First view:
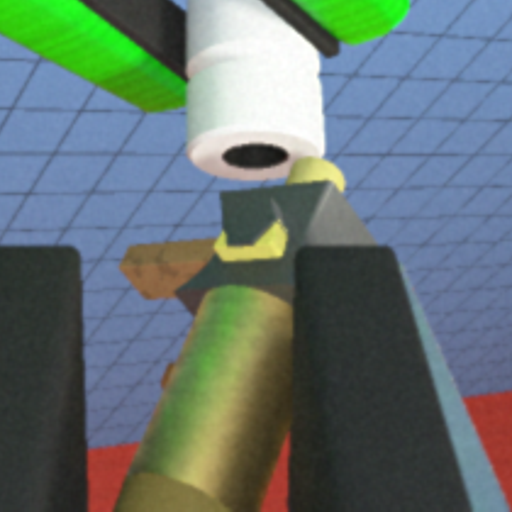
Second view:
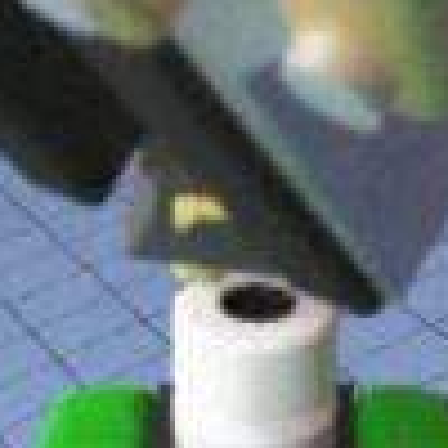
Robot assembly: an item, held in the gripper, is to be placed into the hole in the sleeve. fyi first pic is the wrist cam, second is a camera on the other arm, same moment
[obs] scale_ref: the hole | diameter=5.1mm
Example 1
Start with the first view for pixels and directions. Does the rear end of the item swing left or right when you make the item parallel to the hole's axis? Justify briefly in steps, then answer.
Leading end at (318, 174)
20 mm back along its center line: (232, 393)
If it were straight, that would be at (335, 440)
The difference has a component of 100.2 px left
At about 14.31 px/mm, that's 100.2 / 14.31 = 7.0 mm
Its rear end leans asin(7.0 / 20) = 20° that way, so its leading end points right
Final answer: right
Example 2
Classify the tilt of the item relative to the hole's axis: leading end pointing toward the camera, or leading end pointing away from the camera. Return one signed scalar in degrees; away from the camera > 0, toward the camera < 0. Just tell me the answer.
17
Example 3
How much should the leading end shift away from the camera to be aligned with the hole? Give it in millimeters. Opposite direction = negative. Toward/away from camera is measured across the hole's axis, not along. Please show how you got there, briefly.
The first view: leading end at (318, 174), hole at (255, 156)
The second view: leading end at (200, 259), hole at (257, 303)
Let g be the gap along the axis, d the offset away from the first view's camera, and s the offset to the right in the first view
s ≈ 5.0 mm
In the first view it looks 1.6 mm out along the axis: 0.92 g + 0.38 d - 0.01 s = 1.6
In the second view it looks -3.9 mm across the axis (right is positive): 0.55 d - 0.83 s = -3.9
Solving: g = 1.6 mm, d = 0.5 mm
Final answer: -0.5
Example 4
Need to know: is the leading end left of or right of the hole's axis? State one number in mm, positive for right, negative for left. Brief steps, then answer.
Leading end at (318, 174), hole at (255, 156)
Gap along the axis ≈ 1.5 mm
Pushed straight in, it lands at (317, 156)
Its miss has a component of 62.0 px right
Scale that way ≈ 12.36 px/mm
Offset = 62.0 / 12.36 = 5.0 mm
Final answer: 5.0
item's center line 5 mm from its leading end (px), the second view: (210, 216)
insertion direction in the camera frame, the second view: [-0.01, 0.90, 0.43]
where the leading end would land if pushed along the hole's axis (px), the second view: (200, 279)
